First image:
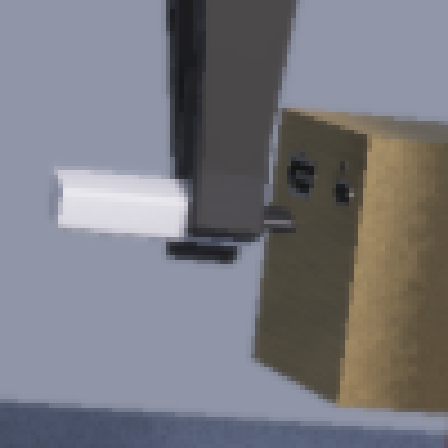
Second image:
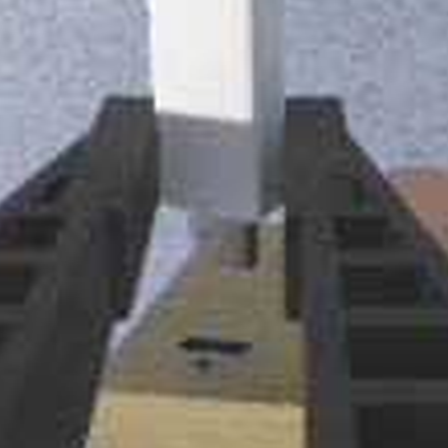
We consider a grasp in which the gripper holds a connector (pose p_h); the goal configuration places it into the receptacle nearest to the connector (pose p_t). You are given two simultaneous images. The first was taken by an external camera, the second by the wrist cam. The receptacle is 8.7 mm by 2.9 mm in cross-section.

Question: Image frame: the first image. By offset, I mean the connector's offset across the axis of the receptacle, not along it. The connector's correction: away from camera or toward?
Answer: Toward the camera.
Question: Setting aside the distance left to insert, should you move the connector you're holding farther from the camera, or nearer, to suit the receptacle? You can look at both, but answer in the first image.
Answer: Nearer
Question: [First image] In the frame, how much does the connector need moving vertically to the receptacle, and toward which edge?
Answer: 5 mm, toward the top edge
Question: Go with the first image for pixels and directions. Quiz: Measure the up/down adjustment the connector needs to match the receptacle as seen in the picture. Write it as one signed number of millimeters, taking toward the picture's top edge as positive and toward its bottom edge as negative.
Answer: +5 mm
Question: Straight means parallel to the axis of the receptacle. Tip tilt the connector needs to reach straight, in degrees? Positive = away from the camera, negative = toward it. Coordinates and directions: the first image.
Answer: +5°
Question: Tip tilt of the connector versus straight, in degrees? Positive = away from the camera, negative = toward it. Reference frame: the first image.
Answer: -5°
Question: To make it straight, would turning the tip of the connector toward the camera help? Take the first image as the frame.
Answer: No
